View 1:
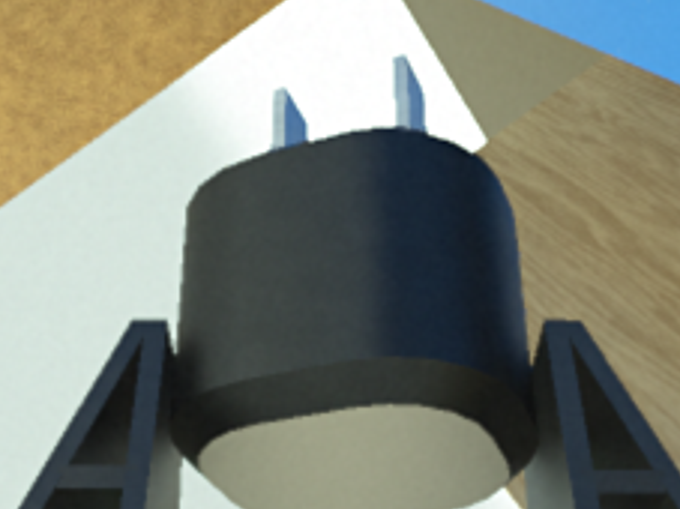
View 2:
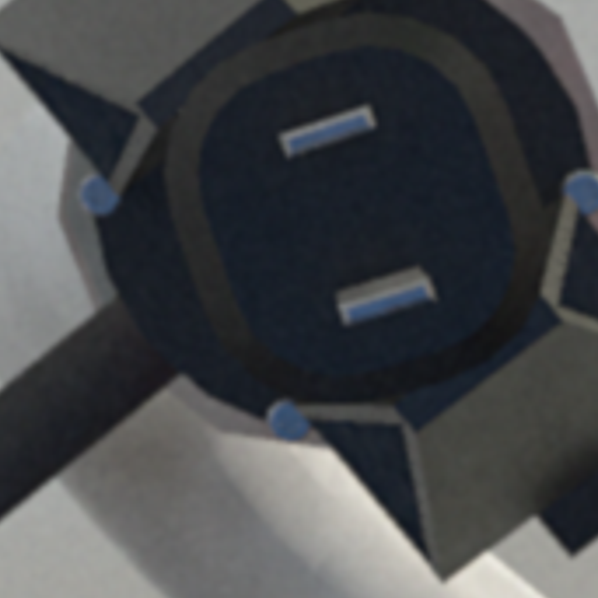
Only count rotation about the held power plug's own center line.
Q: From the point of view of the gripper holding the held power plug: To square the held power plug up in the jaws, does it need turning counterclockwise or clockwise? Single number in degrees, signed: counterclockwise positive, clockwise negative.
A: -21
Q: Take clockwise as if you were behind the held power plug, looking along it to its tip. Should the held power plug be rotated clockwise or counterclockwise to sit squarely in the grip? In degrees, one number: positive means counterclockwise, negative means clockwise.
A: -21
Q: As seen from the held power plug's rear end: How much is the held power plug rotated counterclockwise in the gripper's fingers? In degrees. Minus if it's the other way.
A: +21
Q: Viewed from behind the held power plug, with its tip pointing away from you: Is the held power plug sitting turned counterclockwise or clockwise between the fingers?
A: counterclockwise
